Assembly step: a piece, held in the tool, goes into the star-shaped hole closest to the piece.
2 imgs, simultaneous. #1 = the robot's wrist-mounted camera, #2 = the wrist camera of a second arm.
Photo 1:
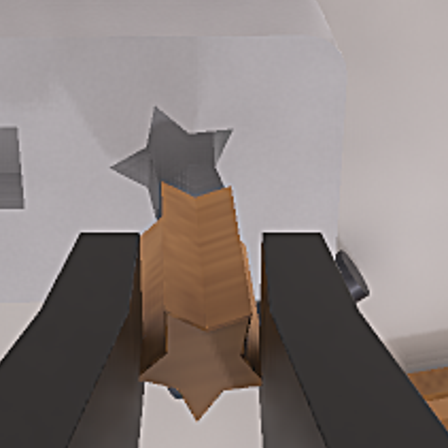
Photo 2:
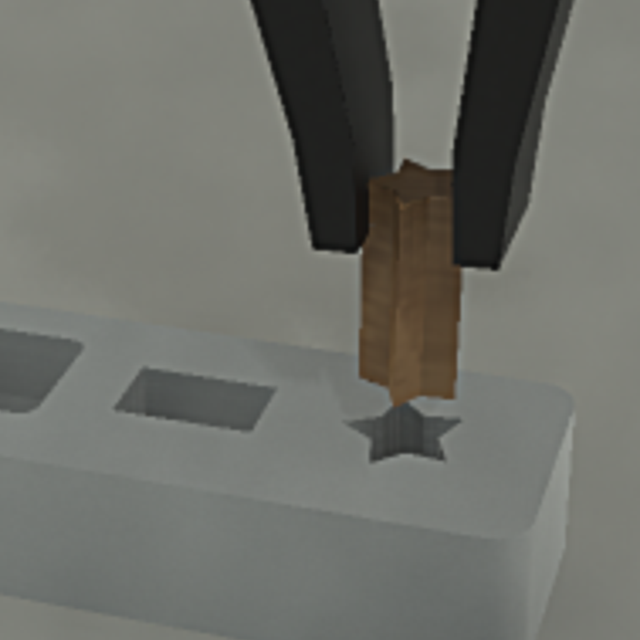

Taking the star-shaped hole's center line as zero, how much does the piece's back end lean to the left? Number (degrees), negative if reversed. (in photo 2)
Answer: -2

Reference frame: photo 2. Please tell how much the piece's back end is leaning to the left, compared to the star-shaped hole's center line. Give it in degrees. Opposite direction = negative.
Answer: -2

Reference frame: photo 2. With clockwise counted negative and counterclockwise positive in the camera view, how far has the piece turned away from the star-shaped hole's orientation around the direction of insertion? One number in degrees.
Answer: +13°

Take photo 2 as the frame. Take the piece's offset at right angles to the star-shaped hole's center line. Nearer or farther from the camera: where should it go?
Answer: farther

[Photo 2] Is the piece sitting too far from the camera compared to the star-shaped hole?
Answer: No

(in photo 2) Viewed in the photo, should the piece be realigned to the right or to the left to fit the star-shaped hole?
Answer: Left

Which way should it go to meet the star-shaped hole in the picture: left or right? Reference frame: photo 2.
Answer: Left

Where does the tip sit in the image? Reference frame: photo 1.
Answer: (192, 225)

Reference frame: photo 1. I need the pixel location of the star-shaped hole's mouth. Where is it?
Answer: (177, 167)

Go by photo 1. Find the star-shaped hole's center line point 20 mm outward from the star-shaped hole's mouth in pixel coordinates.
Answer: (176, 231)

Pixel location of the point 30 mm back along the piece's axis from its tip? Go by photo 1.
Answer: (202, 352)

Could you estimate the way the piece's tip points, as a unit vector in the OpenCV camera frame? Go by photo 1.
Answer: [-0.05, -0.45, 0.89]

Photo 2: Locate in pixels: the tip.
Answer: (412, 381)

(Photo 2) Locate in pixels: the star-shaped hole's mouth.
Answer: (404, 432)

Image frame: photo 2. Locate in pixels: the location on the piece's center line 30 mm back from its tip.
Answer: (419, 196)

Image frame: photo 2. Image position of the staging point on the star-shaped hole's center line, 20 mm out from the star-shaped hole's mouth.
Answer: (405, 317)

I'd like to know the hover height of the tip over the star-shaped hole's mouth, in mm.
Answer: 11.6 mm

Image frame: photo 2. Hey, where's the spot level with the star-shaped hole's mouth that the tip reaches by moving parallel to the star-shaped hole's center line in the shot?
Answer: (411, 447)

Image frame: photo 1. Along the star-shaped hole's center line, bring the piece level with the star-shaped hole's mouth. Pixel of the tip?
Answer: (191, 189)
